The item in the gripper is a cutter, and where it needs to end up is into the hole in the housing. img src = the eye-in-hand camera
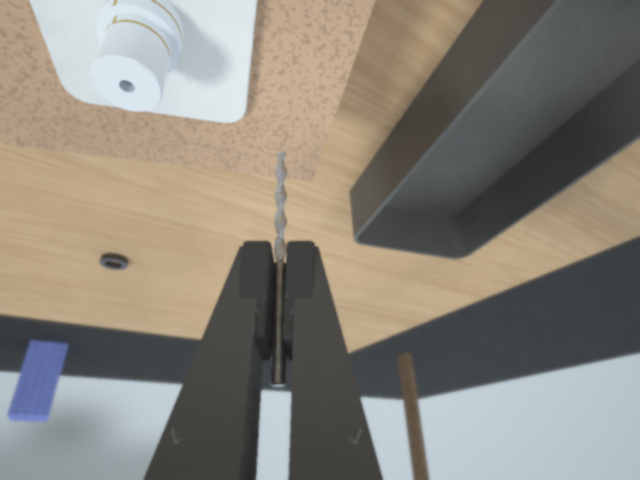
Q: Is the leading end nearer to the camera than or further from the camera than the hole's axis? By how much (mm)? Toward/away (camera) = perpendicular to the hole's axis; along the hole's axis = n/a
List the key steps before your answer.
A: Leading end at (281, 154), hole at (127, 86)
Gap along the axis ≈ 5.3 mm
Pushed straight in, it lands at (281, 139)
Its miss has a component of 18.4 px further from the camera
Scale that way ≈ 2.95 px/mm
Offset = 18.4 / 2.95 = 6.2 mm
=> Further, 6.2 mm

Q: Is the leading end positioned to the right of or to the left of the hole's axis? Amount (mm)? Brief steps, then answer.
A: Leading end at (281, 154), hole at (127, 86)
Gap along the axis ≈ 5.3 mm
Pushed straight in, it lands at (281, 139)
Its miss has a component of 160.0 px to the right
Scale that way ≈ 4.12 px/mm
Offset = 160.0 / 4.12 = 38.8 mm
=> Right, 38.8 mm

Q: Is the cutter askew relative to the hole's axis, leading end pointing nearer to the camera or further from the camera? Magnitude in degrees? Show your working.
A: If it were straight, the cutter would be seen about 48° from end-on
It's seen about 48° from end-on
Its rear end leans 48 - 48 = 0°
=> 0°
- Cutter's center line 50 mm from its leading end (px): (279, 337)
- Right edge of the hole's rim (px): (135, 88)
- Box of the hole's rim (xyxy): [118, 80, 135, 92]
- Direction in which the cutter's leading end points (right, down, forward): [-0.03, -0.87, 0.49]
